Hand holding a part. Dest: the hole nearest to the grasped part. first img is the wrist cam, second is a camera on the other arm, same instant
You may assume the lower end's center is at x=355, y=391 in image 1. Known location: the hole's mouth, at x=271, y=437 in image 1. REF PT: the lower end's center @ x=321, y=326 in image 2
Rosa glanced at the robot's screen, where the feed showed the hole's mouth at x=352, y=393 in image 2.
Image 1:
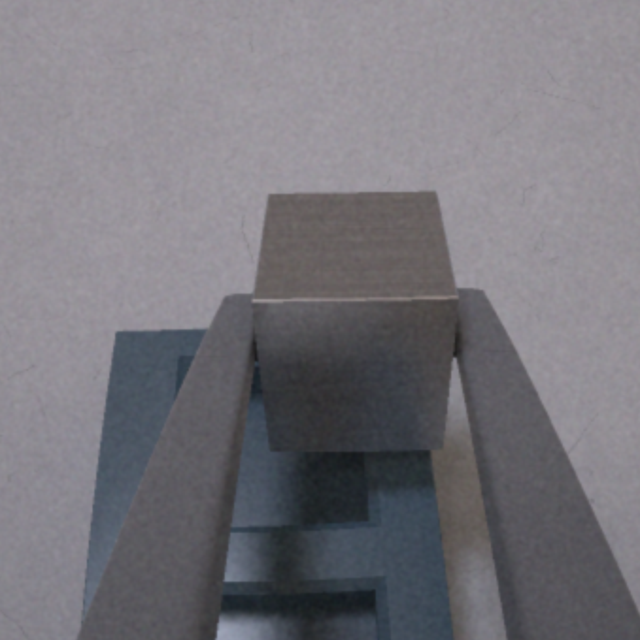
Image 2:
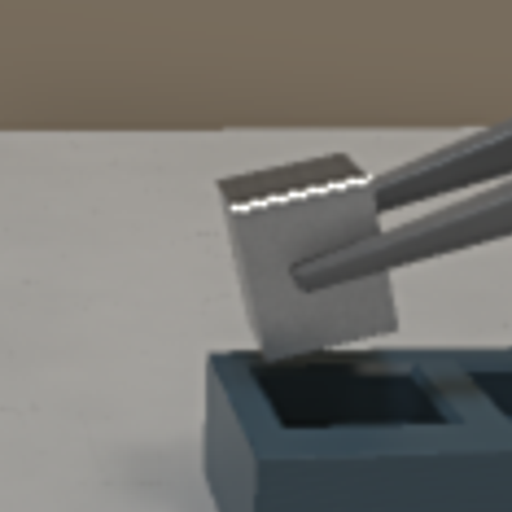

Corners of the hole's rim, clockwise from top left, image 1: x=186, y=363, x=357, y=356, x=370, y=517, x=176, y=523
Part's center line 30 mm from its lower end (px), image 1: x=354, y=266
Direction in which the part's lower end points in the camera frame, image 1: [0.01, 0.86, 0.50]
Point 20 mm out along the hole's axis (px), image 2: x=358, y=307
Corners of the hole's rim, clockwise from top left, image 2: x=256, y=368, x=409, y=365, x=455, y=420, x=287, y=425
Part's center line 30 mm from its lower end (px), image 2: x=295, y=201
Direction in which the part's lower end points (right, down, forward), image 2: [0.17, 0.93, 0.33]
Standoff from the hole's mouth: 10 mm
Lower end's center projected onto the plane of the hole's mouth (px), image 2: x=318, y=368
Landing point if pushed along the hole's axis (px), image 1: x=355, y=416

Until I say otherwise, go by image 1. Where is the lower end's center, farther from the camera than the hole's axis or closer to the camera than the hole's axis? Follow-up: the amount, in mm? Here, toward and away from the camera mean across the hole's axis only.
Farther, 3 mm

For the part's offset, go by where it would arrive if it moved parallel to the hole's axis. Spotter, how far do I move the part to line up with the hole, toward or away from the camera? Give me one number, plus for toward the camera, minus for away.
+3 mm

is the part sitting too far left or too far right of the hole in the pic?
too far right

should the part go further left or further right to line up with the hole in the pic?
further left

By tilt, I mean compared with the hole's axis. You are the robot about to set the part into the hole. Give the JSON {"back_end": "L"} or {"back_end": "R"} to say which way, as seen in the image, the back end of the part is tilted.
{"back_end": "R"}

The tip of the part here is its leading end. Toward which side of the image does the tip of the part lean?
Left

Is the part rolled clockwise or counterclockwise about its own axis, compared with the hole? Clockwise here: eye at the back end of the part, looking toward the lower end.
Clockwise

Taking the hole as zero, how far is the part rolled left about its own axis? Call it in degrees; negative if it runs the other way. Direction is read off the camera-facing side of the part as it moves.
+2.6

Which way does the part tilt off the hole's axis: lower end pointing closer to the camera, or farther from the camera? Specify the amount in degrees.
Closer, 14.1°

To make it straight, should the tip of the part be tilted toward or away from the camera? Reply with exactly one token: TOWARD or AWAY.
AWAY

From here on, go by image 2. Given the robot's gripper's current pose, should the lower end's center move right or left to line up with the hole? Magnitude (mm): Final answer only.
Right, 8 mm

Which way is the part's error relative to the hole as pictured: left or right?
Left
